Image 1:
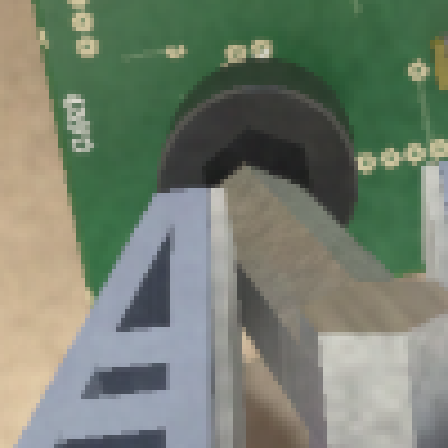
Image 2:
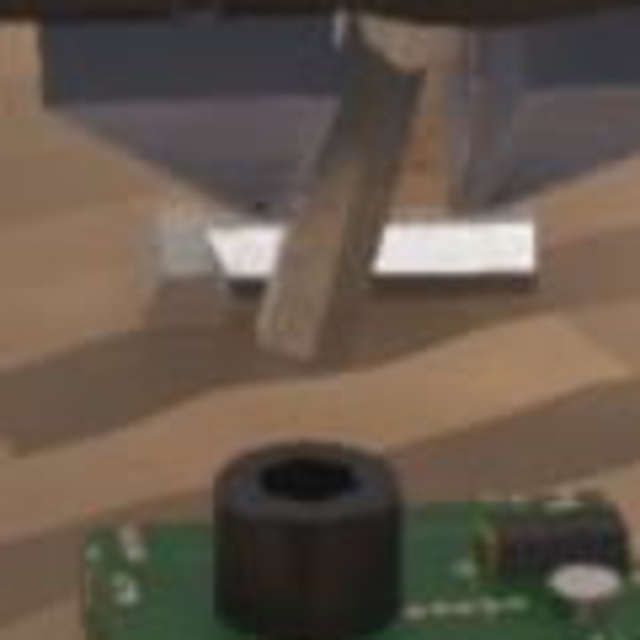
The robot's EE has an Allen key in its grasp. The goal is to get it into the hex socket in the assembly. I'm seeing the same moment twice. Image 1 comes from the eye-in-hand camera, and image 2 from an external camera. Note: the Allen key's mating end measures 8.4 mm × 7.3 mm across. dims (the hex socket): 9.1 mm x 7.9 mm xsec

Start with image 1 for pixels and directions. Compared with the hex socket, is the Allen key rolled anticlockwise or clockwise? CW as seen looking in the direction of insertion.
Clockwise
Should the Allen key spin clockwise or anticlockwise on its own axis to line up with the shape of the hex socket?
Anticlockwise
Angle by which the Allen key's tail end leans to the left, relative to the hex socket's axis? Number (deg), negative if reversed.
-13.0
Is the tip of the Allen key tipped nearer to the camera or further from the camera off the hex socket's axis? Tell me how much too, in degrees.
2.7 degrees further
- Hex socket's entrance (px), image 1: (258, 185)
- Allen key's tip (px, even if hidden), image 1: (249, 222)
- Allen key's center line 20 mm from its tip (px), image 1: (321, 309)
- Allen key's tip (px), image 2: (303, 348)
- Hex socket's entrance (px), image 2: (307, 480)
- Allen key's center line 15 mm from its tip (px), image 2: (346, 178)
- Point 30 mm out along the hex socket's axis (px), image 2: (309, 137)
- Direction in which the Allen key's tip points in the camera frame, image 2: [-0.21, 0.91, 0.36]
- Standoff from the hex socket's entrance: 11.5 mm
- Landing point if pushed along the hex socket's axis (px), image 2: (302, 477)
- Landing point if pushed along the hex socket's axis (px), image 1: (252, 178)
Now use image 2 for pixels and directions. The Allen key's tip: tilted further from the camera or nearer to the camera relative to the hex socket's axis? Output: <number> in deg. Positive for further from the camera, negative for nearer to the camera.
-1.9
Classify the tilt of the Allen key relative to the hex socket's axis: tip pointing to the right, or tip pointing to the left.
Left
